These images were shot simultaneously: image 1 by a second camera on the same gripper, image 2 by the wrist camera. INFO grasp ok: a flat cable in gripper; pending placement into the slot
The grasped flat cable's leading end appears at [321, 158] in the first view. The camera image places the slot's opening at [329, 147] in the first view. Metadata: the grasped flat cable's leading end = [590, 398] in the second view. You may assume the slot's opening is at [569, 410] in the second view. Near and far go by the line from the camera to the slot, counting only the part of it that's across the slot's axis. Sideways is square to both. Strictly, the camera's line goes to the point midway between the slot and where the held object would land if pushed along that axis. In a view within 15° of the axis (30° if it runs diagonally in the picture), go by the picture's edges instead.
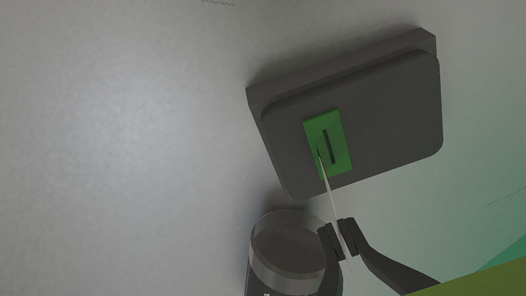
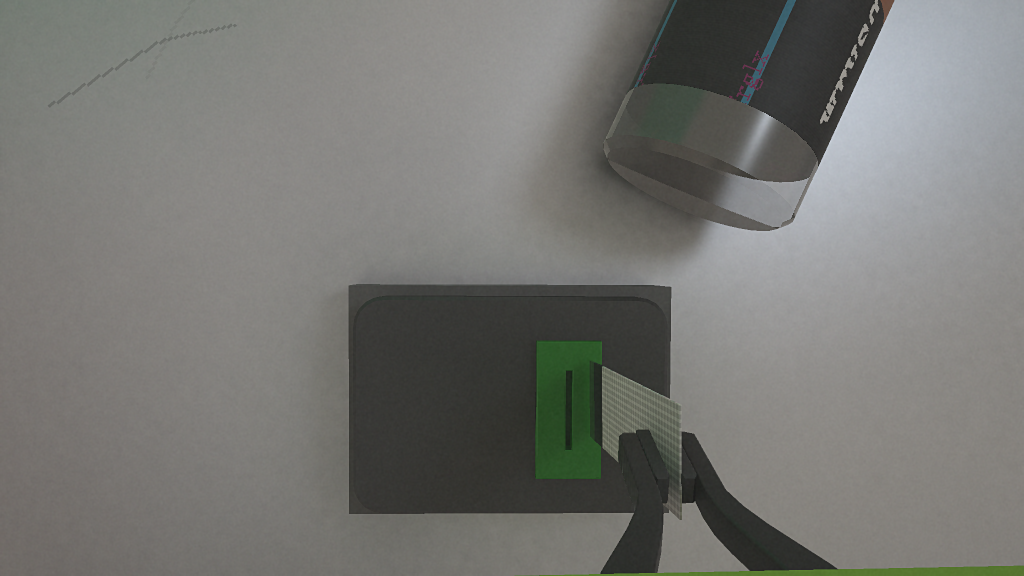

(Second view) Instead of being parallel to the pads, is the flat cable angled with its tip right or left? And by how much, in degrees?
left, 7 degrees
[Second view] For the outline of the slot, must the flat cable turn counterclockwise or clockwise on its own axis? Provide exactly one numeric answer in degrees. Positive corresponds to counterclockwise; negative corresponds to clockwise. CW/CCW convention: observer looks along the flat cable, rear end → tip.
-1
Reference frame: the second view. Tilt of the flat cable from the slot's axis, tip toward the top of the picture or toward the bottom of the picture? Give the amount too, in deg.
0 degrees
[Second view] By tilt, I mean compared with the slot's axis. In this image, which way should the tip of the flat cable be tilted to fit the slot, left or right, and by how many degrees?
Right, 7 degrees
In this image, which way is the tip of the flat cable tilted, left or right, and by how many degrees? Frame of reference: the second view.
Left, 7 degrees
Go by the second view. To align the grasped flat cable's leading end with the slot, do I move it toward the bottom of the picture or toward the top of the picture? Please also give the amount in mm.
down, 3.2 mm
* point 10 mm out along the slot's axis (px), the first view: [336, 160]
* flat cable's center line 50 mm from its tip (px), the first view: [345, 254]
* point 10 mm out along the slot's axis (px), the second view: [574, 420]
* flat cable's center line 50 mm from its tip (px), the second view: [674, 457]
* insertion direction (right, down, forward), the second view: [-0.02, -0.03, 1.00]
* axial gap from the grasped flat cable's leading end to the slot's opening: 1.5 mm
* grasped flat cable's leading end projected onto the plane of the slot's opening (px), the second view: [589, 397]
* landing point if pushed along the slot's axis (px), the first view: [320, 156]
